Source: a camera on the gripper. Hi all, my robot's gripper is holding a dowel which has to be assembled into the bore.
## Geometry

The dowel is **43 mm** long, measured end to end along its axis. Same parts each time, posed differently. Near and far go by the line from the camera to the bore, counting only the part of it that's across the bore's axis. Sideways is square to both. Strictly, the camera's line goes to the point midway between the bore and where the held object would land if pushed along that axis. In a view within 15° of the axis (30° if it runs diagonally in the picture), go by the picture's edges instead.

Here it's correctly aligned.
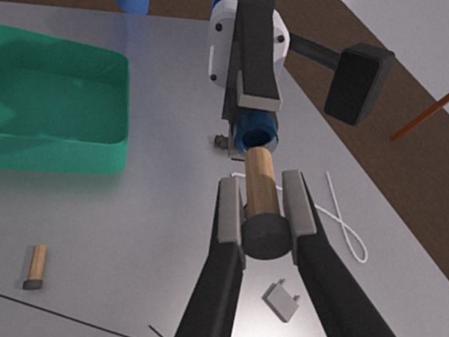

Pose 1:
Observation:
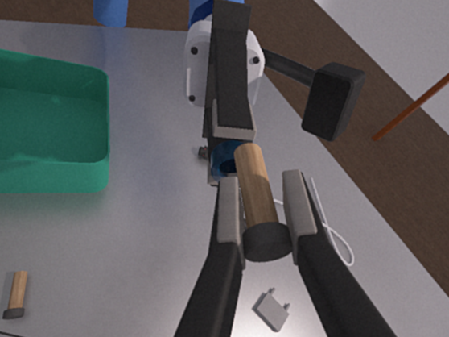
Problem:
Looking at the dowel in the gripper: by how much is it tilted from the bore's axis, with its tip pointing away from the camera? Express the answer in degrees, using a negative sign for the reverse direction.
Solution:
-11
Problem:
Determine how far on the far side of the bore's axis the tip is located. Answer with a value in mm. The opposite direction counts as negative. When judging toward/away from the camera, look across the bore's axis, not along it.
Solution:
-12.7
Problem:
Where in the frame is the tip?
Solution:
(247, 152)
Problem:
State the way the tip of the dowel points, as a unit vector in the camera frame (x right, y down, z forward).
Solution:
[-0.14, -0.81, 0.57]
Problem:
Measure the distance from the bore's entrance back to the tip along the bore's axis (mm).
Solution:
4.9 mm

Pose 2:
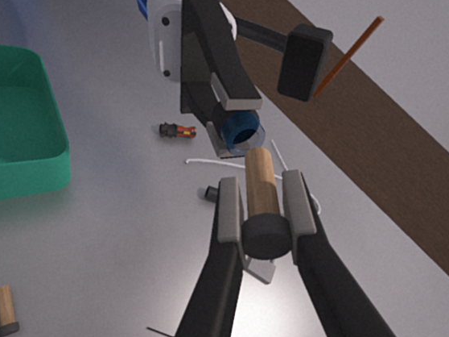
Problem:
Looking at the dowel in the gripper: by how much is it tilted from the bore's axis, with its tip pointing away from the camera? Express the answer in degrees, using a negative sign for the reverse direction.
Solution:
12
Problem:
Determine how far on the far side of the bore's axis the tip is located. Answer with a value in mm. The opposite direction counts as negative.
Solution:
-7.1
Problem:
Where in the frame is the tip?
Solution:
(257, 157)
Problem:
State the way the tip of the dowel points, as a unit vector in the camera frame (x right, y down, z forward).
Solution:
[-0.02, -0.70, 0.71]
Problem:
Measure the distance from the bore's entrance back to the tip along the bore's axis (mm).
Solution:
19.1 mm

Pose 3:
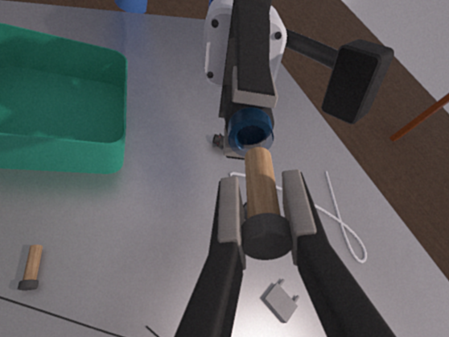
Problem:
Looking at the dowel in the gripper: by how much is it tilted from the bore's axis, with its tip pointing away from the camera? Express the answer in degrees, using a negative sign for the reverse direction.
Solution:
0
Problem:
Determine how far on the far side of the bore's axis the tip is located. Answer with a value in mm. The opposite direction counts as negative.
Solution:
2.8
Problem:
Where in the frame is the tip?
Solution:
(257, 157)
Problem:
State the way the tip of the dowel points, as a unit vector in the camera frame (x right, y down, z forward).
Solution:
[-0.02, -0.70, 0.71]
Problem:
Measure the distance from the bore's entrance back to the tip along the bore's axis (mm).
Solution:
9.8 mm

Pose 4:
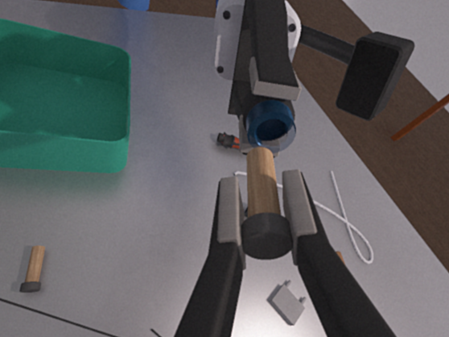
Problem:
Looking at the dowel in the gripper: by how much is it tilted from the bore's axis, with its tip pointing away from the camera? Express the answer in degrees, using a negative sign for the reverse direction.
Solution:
1
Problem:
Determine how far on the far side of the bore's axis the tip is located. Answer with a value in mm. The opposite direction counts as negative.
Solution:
7.2
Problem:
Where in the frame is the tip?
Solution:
(259, 157)
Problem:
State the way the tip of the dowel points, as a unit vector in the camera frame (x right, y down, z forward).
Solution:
[0.00, -0.70, 0.72]
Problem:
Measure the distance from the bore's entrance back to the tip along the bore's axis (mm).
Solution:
5.0 mm
